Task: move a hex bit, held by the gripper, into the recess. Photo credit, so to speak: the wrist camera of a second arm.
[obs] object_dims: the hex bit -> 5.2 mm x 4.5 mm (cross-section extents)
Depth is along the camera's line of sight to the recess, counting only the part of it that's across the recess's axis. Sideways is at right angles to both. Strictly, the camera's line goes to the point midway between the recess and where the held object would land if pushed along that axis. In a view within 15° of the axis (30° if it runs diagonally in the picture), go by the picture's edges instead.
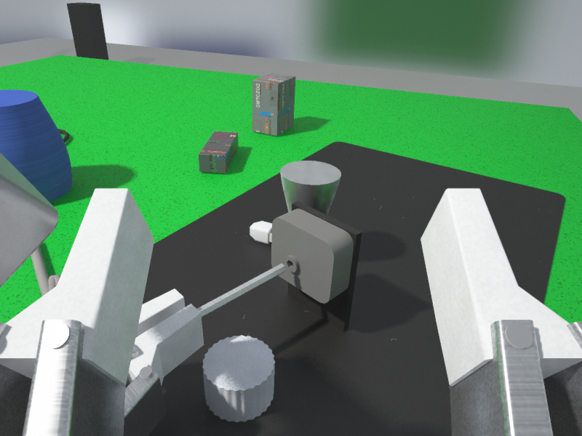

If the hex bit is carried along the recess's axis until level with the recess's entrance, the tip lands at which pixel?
[290, 263]
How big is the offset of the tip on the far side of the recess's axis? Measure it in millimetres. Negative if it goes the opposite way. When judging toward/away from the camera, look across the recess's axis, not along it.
-1
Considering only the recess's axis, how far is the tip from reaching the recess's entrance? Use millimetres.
5 mm
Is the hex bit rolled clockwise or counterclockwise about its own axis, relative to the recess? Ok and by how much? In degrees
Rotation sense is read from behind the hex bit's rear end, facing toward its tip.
Unclear from this view: probably between 41° clockwise and 1° counterclockwise. A closer look or another angle would help.
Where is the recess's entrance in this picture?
[290, 264]
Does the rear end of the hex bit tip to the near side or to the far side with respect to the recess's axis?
Far side
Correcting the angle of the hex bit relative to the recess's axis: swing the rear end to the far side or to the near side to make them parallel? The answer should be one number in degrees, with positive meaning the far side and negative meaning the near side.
-4
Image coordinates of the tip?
[283, 267]
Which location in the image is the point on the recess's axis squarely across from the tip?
[283, 268]
